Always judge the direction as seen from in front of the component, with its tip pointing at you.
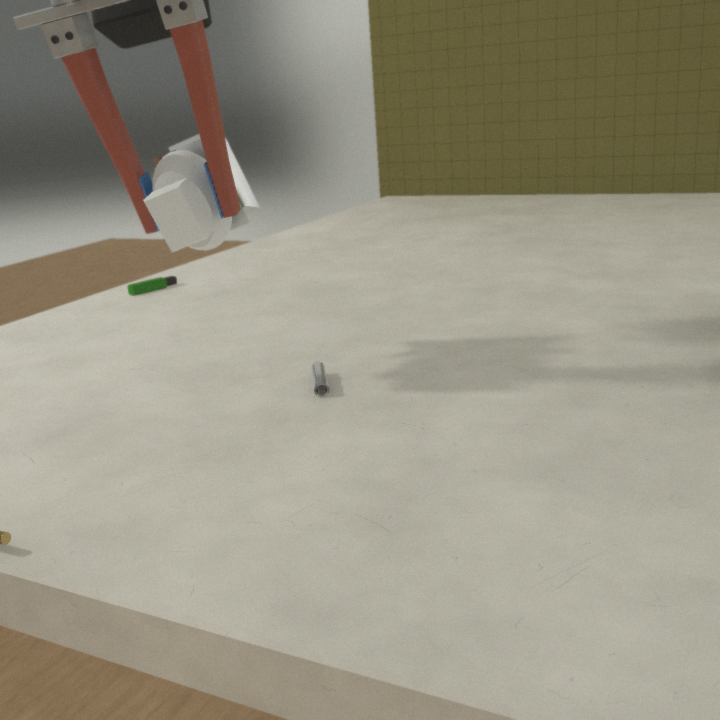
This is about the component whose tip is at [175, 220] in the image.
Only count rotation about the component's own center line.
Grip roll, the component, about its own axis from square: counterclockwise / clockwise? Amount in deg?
counterclockwise, 10°
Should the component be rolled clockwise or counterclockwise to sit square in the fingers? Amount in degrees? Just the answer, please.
clockwise, 10°
